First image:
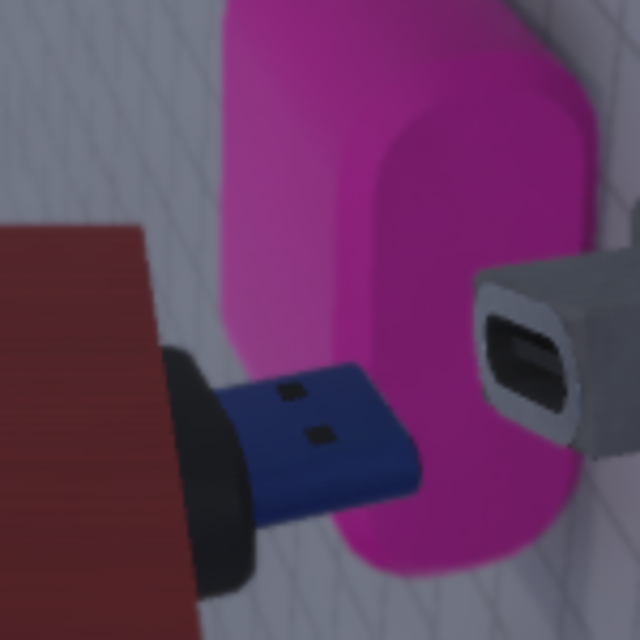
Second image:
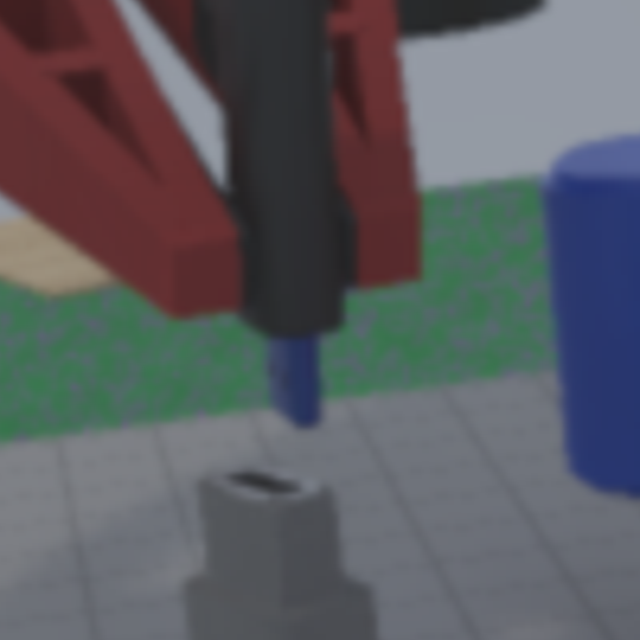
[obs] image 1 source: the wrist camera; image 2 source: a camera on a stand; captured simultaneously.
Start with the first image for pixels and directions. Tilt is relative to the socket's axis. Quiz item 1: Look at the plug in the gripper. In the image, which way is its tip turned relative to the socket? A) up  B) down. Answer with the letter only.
A

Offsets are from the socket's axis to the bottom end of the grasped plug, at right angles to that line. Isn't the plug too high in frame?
No

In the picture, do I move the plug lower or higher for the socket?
Move it higher in the picture.

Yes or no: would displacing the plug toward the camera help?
Yes
